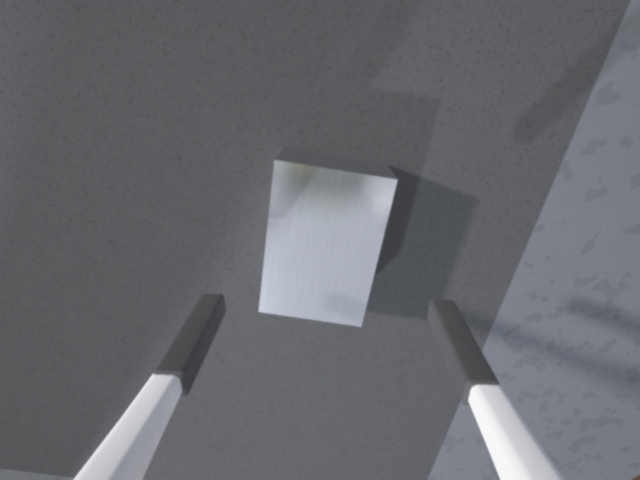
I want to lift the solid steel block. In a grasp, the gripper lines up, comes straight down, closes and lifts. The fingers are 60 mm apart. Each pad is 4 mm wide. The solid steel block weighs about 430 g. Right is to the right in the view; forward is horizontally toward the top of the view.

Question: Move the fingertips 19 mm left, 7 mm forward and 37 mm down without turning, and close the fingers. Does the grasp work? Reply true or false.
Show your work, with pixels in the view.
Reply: Open fingertips: (200, 232) and (356, 236)
Their height above the table: 11 mm
Way in: a finger hits the solid steel block at (378, 244).
Answer: false
